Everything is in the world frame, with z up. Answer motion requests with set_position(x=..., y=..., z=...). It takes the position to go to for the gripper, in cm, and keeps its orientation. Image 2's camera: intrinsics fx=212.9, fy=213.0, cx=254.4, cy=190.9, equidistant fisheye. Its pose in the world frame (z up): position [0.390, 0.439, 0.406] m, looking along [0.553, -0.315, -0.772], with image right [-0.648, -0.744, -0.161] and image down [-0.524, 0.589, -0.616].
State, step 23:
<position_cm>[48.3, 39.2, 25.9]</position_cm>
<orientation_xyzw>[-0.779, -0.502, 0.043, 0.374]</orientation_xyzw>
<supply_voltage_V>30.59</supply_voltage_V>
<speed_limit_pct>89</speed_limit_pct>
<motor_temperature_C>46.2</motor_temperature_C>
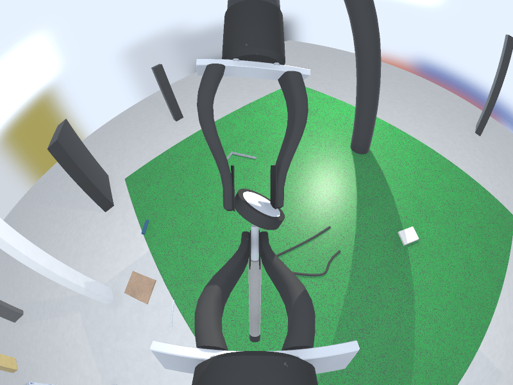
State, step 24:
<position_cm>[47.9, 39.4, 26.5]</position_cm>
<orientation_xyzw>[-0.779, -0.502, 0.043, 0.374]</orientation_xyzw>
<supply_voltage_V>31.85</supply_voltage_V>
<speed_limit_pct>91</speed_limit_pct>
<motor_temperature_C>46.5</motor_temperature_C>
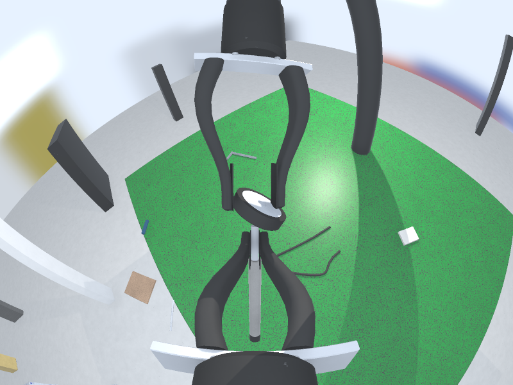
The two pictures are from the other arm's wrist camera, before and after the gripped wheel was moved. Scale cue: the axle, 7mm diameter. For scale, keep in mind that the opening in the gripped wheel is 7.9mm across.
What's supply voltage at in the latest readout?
31.85 V

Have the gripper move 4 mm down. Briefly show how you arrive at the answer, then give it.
Now at [47.9, 39.4, 26.5]
Move by [0.0, 0.0, -0.4]
x: 47.9 + 0.0 = 47.9
y: 39.4 + 0.0 = 39.4
z: 26.5 - 0.4 = 26.1
=> set_position(x=47.9, y=39.4, z=26.1)

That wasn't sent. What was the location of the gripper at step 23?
[48.3, 39.2, 25.9]
